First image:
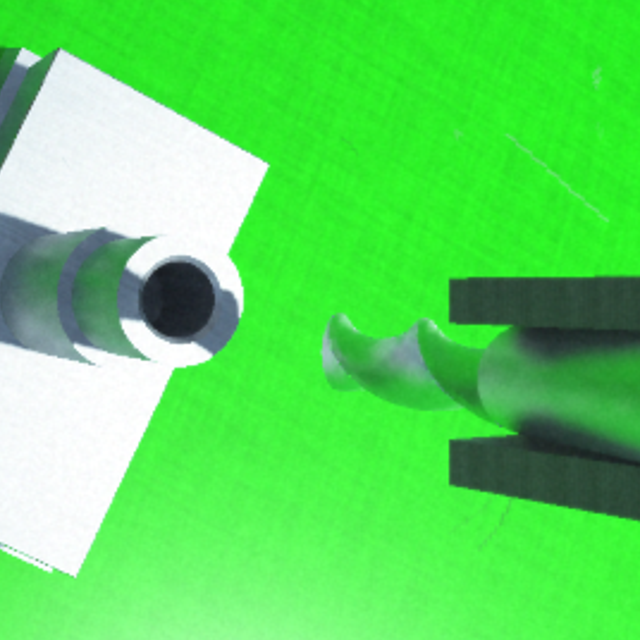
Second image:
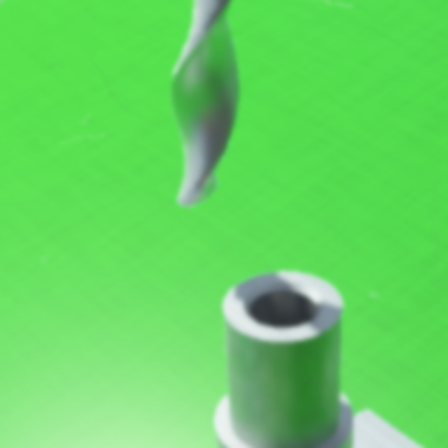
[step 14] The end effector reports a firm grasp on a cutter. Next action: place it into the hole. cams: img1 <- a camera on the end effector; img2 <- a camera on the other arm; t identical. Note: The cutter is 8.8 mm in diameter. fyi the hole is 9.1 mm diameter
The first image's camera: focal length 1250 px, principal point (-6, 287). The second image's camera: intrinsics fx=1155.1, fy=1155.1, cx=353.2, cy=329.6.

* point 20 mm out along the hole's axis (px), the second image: (281, 170)
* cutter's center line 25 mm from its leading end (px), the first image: (437, 365)
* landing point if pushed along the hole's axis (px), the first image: (295, 346)
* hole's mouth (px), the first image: (180, 299)
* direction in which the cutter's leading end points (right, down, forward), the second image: [-0.14, 0.76, 0.63]

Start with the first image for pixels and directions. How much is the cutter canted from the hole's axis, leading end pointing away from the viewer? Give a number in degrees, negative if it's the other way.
7
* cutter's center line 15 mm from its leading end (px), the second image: (205, 89)
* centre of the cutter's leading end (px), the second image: (198, 190)
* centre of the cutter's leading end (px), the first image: (338, 351)
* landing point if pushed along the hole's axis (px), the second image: (202, 259)

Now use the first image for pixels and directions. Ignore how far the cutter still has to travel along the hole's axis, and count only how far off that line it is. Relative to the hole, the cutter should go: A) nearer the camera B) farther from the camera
A
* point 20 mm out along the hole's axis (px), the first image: (250, 302)
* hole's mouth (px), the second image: (283, 304)
